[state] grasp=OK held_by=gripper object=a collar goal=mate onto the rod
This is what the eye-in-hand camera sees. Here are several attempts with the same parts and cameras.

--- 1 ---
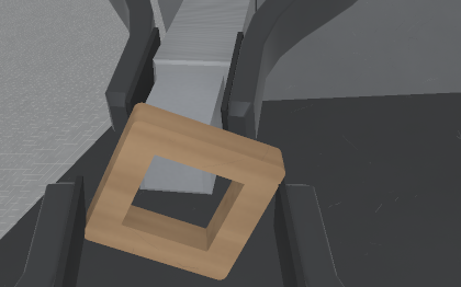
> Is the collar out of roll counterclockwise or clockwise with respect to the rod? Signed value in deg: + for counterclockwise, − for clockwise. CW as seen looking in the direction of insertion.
-26

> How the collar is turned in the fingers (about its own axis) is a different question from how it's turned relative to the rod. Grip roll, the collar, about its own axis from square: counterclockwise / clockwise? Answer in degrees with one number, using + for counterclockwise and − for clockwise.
-22

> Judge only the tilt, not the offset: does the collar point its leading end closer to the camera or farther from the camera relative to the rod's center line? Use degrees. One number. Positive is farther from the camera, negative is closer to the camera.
-2

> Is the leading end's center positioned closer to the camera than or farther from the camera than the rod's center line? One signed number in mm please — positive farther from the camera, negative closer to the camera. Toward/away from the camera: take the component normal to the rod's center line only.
+1
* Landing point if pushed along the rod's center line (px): (184, 172)

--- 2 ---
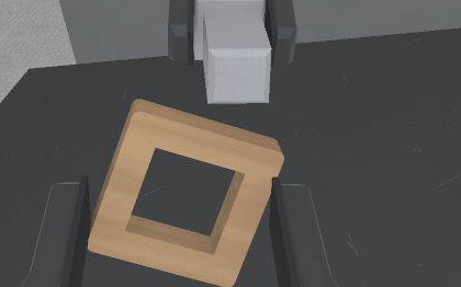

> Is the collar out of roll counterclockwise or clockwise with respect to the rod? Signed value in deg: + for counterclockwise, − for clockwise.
-19

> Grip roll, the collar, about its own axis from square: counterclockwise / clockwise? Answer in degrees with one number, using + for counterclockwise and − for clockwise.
-19

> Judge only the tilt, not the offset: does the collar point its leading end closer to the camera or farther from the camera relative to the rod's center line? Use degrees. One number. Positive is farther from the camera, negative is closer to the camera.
+8

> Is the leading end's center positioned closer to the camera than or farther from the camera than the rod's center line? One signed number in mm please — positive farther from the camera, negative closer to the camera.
+2
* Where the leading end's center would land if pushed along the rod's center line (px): (179, 95)

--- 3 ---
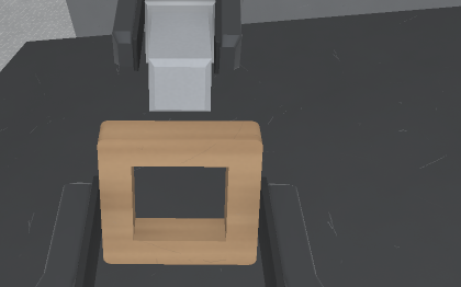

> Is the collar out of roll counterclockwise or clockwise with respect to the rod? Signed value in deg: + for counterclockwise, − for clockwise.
0

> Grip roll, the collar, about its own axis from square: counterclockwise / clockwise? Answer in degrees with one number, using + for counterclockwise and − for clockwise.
0

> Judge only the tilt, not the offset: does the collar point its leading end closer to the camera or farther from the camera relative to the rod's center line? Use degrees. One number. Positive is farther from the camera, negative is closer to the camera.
0

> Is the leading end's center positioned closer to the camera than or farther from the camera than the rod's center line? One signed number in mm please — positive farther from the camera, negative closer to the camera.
0
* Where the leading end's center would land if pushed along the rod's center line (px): (179, 88)

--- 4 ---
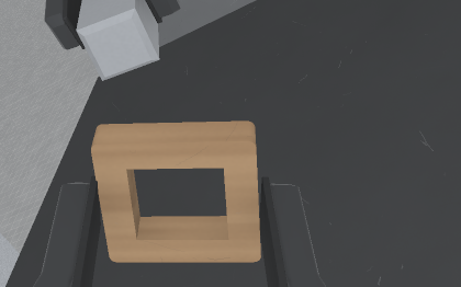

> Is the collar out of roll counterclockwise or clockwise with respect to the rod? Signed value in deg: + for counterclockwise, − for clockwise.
-17

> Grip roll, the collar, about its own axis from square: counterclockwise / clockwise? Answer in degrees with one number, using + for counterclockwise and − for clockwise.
+5

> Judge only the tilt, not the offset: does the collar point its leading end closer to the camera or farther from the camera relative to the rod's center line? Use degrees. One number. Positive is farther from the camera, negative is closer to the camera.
-4

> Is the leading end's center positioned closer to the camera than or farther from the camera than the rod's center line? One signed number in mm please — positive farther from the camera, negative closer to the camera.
+9
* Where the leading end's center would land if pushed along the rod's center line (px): (173, 86)

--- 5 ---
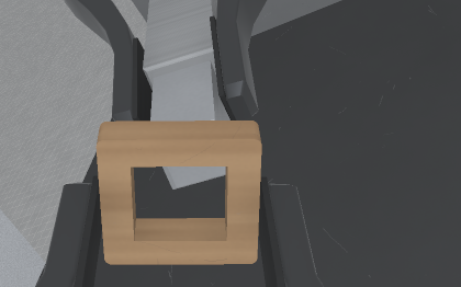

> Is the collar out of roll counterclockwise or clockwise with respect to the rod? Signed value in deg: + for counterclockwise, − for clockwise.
-19

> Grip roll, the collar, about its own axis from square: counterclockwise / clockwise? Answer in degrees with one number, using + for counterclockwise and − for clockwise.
+1

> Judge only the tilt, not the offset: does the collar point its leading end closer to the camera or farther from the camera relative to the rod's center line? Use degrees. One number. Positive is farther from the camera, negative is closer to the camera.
0

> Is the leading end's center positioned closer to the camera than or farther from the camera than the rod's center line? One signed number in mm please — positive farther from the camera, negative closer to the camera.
-5
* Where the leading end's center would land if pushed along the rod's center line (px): (179, 138)

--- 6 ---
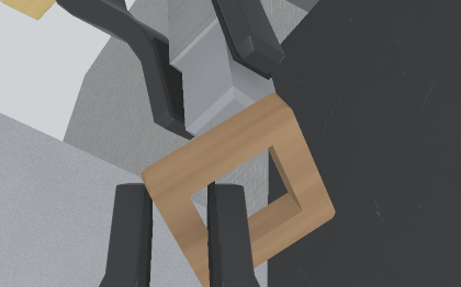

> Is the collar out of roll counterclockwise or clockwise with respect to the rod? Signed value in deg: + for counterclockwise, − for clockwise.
-26

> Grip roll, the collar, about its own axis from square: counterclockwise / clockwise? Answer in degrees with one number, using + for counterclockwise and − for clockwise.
+24

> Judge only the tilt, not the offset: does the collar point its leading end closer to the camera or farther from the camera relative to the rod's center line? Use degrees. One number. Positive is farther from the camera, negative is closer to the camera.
+3

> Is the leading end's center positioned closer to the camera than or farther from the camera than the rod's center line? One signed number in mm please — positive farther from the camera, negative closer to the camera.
+1
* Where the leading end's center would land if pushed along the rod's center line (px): (228, 138)
